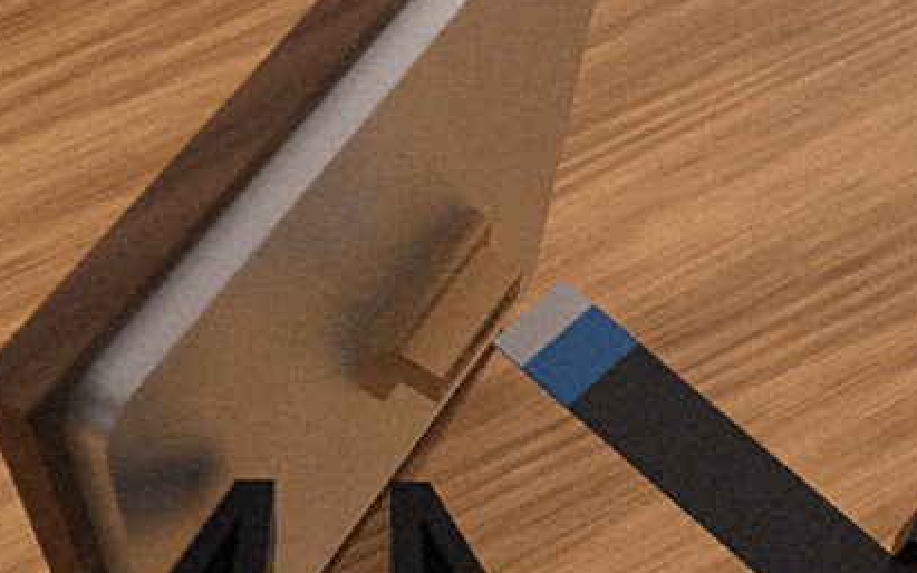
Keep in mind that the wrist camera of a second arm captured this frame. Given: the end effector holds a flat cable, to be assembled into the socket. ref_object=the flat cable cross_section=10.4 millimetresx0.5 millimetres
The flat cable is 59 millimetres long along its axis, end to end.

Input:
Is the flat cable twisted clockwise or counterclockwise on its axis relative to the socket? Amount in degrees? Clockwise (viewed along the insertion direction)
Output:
0°
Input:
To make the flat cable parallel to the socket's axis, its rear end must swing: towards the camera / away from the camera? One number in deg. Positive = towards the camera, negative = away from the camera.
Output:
-6
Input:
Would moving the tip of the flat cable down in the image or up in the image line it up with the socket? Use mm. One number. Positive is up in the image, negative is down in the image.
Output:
-4.4
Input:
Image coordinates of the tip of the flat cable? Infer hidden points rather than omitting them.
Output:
(528, 310)
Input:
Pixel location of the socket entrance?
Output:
(480, 335)
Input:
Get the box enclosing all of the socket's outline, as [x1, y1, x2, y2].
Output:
[448, 290, 512, 382]
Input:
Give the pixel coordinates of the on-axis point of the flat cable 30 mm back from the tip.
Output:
(764, 513)
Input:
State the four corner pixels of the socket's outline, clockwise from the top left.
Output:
(512, 290), (510, 299), (448, 382), (450, 373)
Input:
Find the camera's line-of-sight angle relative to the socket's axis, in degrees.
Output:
78°
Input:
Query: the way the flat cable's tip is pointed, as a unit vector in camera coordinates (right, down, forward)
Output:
[-0.70, -0.65, 0.31]
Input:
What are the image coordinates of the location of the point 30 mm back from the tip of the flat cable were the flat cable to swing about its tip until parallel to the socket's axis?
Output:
(801, 465)
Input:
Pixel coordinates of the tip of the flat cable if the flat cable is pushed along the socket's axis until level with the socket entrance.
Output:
(503, 296)
